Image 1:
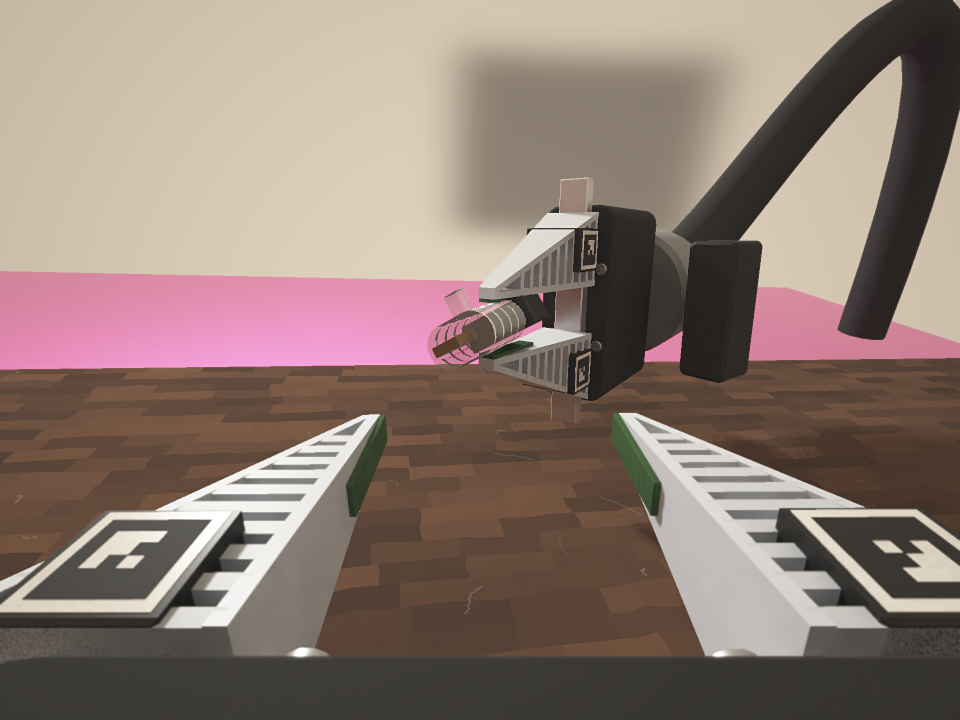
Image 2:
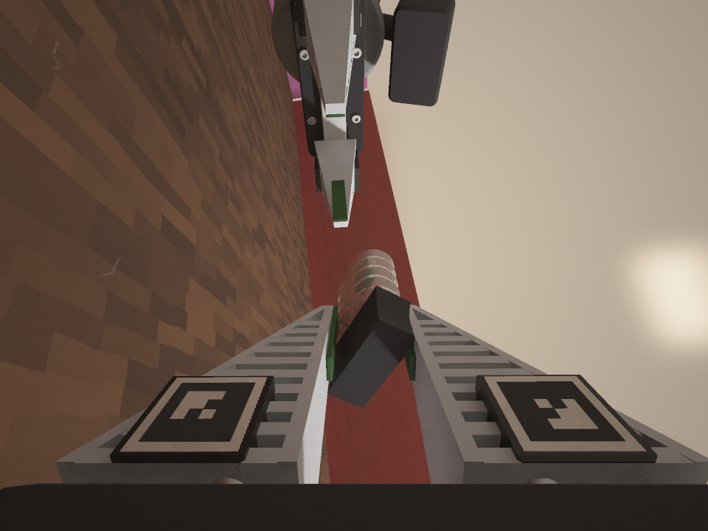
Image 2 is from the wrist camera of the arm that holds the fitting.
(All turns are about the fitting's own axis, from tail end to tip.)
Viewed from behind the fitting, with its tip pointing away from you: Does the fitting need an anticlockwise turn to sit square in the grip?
Yes
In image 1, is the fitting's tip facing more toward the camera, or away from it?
Toward
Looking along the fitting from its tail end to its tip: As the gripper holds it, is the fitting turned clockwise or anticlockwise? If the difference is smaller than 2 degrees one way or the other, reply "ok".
Clockwise
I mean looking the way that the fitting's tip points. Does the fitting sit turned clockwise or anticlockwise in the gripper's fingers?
Clockwise
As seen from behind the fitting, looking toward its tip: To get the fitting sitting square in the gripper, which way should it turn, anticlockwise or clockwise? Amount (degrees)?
Anticlockwise, 30 degrees
